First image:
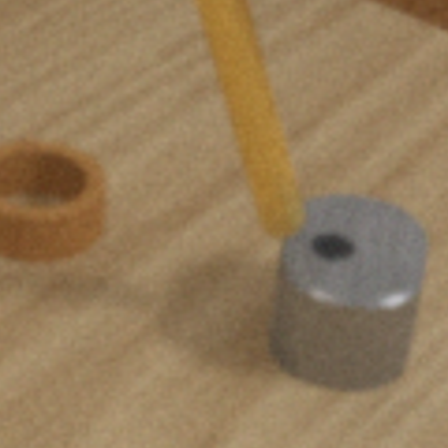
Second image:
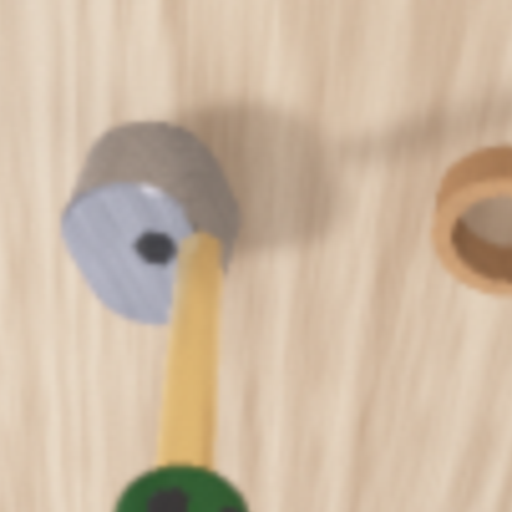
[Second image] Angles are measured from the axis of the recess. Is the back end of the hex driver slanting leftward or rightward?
It slants rightward.
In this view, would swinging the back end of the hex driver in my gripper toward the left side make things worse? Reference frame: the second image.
No
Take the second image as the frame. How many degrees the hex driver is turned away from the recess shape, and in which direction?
20.3° clockwise
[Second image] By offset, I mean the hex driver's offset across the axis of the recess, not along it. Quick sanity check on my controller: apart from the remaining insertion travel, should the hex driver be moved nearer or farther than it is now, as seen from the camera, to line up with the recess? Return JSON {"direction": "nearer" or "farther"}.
{"direction": "farther"}
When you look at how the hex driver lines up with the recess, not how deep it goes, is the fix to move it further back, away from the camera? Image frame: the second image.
Yes
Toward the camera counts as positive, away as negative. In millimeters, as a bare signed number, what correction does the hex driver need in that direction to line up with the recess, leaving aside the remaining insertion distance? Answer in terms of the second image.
-4.9
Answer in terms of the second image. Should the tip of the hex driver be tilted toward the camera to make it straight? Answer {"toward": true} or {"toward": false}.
{"toward": true}
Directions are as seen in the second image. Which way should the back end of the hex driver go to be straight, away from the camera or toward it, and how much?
Away from the camera, 19.7 degrees.
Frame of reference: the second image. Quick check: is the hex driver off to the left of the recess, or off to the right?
It's off to the right.
